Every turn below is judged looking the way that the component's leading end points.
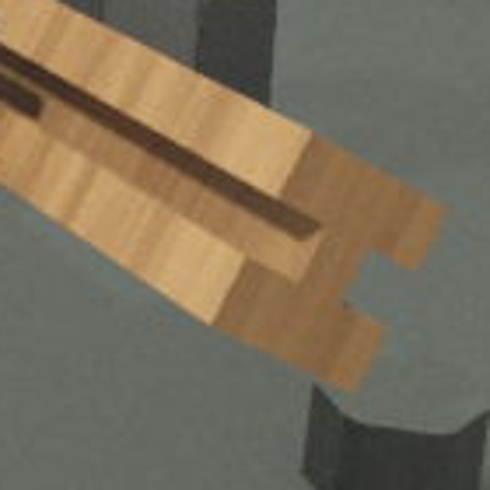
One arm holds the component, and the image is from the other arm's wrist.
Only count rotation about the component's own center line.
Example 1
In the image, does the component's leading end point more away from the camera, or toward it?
toward

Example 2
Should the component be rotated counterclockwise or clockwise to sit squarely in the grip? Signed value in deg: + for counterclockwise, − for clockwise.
-30
